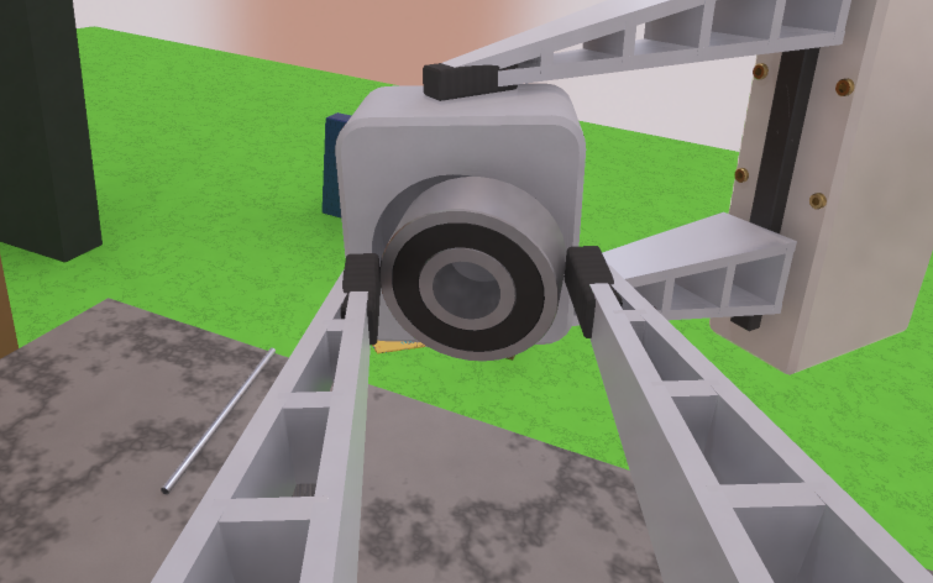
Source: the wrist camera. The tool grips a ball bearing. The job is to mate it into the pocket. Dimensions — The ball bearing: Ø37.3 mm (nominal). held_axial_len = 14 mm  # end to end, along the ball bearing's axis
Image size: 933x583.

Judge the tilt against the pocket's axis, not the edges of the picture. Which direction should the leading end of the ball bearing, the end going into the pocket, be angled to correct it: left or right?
left

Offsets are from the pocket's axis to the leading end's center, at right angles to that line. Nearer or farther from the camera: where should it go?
farther

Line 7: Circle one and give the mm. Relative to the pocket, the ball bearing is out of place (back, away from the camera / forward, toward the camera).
Forward, toward the camera, 3 mm

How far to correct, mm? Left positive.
6 mm

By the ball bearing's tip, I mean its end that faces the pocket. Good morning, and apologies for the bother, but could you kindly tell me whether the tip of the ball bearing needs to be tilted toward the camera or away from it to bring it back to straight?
Away

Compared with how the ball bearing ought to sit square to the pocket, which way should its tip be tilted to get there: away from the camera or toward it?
Away from the camera

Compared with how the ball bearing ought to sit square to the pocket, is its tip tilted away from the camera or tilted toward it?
Toward it
